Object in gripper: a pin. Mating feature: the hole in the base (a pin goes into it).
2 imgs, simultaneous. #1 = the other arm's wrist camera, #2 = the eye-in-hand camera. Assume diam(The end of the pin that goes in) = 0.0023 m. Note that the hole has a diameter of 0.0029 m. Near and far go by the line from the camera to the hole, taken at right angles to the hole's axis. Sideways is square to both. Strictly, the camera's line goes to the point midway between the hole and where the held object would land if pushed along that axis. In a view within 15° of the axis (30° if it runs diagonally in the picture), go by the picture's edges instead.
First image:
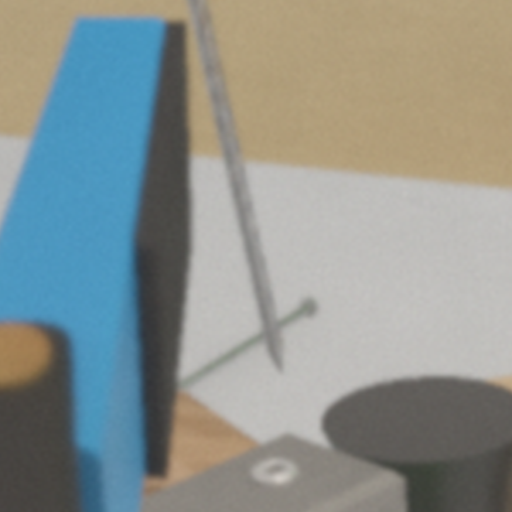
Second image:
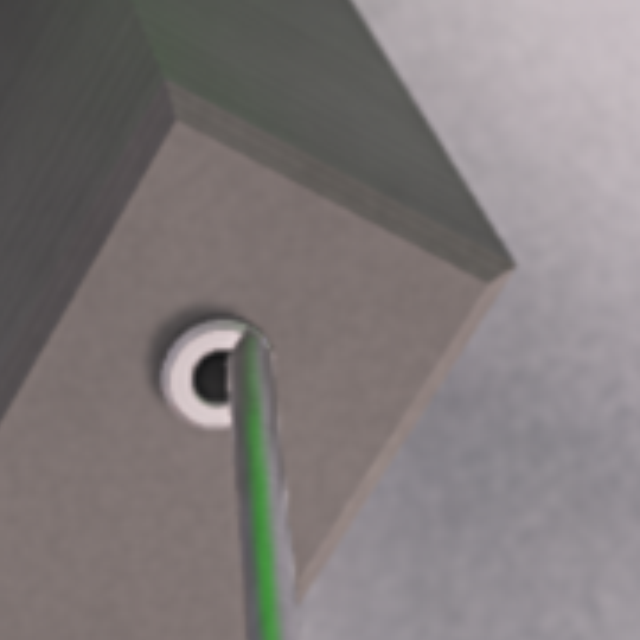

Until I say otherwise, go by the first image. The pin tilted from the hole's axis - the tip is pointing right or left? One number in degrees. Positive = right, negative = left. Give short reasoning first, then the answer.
Tip at (281, 373)
30 mm back along its center line: (231, 151)
If it were straight, that would be at (262, 142)
The difference has a component of 31.9 px left
At about 8.33 px/mm, that's 31.9 / 8.33 = 3.8 mm
Its tail end leans asin(3.8 / 30) = 7° that way, so its tip points right
=> 7

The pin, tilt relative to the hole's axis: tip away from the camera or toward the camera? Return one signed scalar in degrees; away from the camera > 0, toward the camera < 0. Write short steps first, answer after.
If it were straight, the pin would be seen about 68° from end-on
It's seen about 64° from end-on
Its tail end leans 68 - 64 = 4° toward the camera, so its tip points away from the camera
=> 4

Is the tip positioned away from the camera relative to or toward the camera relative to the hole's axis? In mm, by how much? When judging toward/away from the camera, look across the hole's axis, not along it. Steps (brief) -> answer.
The first image: tip at (281, 373), hole at (273, 468)
The second image: tip at (248, 331), hole at (220, 378)
Let g be the gap along the axis, d the offset away from the first image's camera, and s the offset to the right in the first image
s ≈ 1.8 mm
In the first image it looks 11.6 mm out along the axis: 0.91 g + 0.42 d = 11.6
In the second image it looks -1.6 mm out along the axis: 0.37 g - 0.93 d + 0.03 s = -1.6
Solving: g = 10.1 mm, d = 5.8 mm
=> away, 5.8 mm
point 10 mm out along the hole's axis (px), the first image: (267, 393)
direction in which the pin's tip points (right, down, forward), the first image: [0.19, 0.92, 0.34]
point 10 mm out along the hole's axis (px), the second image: (247, 449)
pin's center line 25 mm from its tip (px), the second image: (269, 587)
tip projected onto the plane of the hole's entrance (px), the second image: (220, 263)
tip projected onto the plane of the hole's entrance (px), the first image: (287, 447)

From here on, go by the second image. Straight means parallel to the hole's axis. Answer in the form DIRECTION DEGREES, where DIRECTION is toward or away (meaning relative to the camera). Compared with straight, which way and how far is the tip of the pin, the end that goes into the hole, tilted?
toward 4

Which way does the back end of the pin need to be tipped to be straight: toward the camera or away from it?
The back end needs to be tipped toward the camera.
